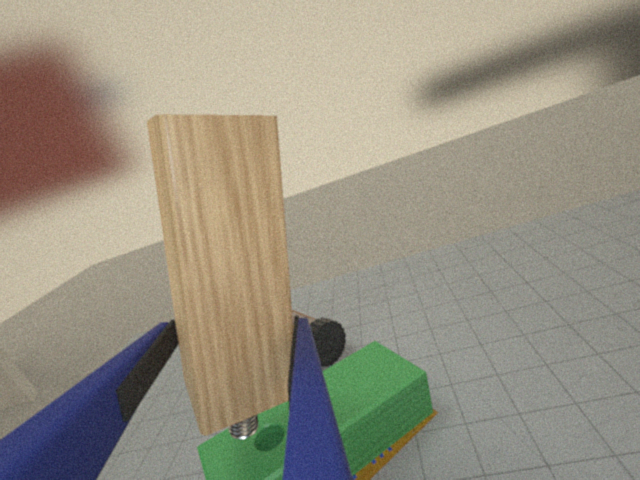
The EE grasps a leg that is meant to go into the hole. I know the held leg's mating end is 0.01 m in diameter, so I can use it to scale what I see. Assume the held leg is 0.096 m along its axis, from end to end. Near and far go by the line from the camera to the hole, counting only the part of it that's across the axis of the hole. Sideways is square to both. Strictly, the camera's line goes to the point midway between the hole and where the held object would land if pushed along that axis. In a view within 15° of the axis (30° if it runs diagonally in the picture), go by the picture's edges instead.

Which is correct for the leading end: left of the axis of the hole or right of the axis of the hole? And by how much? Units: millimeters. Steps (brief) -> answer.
Leading end at (243, 427), hole at (268, 436)
Gap along the axis ≈ 8.1 mm
Pushed straight in, it lands at (250, 446)
Its miss has a component of 20.7 px left
Scale that way ≈ 3.17 px/mm
Offset = 20.7 / 3.17 = 6.5 mm
So: Left, 6.5 mm
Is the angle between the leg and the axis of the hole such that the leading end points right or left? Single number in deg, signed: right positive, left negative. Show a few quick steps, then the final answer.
Leading end at (243, 427)
50 mm back along its center line: (228, 289)
If it were straight, that would be at (193, 292)
The difference has a component of 33.6 px right
At about 3.67 px/mm, that's 33.6 / 3.67 = 9.2 mm
Its tail end leans asin(9.2 / 50) = 11° that way, so its leading end points left
So: -11
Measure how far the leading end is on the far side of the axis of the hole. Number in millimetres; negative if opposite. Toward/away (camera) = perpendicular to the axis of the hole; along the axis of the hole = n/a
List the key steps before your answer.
Leading end at (243, 427), hole at (268, 436)
Gap along the axis ≈ 8.1 mm
Pushed straight in, it lands at (250, 446)
Its miss has a component of 0.4 px closer to the camera
Scale that way ≈ 2.17 px/mm
Offset = 0.4 / 2.17 = 0.2 mm
So: -0.2
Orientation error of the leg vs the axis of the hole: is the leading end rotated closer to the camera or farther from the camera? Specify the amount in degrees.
Farther, 5°
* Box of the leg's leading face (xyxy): [229, 416, 258, 440]
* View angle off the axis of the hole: 48°
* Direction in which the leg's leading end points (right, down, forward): [0.03, 0.96, 0.29]
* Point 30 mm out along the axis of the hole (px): (243, 363)
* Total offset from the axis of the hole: 6.5 mm
